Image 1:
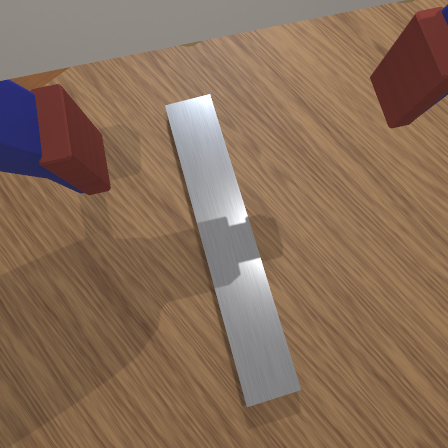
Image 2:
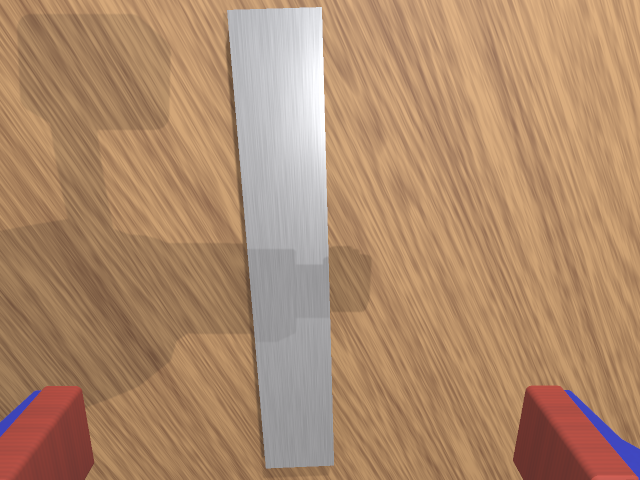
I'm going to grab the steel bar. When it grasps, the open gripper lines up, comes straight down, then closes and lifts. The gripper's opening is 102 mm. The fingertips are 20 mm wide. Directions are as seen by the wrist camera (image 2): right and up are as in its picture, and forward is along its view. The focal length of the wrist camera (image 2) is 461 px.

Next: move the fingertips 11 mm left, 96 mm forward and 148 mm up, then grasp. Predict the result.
It swings in the fingers, since they grip too far from its center of mass.

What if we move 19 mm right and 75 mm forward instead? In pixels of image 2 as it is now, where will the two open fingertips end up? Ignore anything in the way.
(230, 349) and (484, 350)

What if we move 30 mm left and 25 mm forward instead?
(29, 392) and (381, 391)

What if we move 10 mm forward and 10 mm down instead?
(109, 450) and (502, 448)
